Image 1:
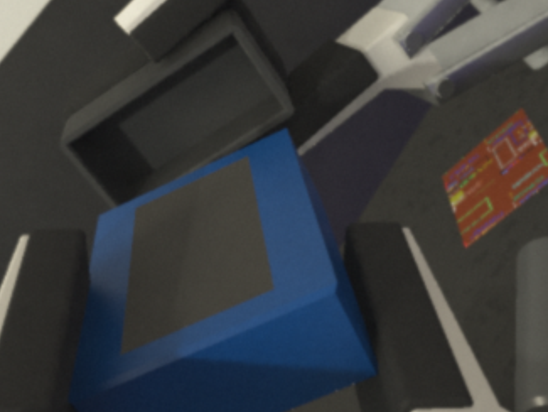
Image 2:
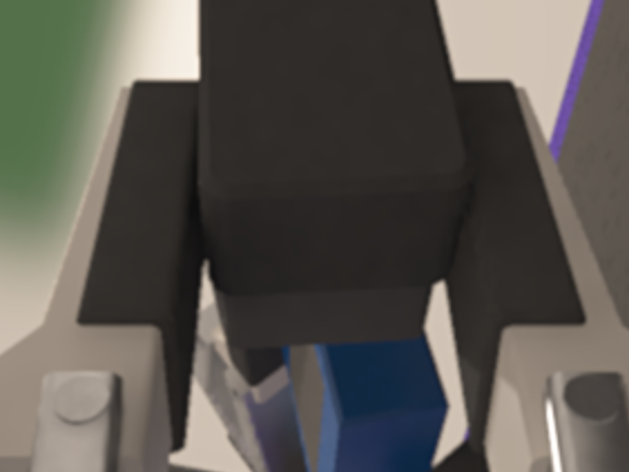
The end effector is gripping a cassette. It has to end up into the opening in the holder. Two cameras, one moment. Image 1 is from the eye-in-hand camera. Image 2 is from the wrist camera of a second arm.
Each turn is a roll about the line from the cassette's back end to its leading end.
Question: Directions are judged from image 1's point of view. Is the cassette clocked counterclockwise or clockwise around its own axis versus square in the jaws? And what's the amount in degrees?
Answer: 26 degrees counterclockwise

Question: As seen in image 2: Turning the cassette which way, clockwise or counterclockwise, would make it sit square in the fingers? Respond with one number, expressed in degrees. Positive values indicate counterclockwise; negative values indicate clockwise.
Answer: 26

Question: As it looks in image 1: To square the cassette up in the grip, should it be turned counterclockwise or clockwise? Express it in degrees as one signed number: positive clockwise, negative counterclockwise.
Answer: 26

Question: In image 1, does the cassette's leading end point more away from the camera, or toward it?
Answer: away
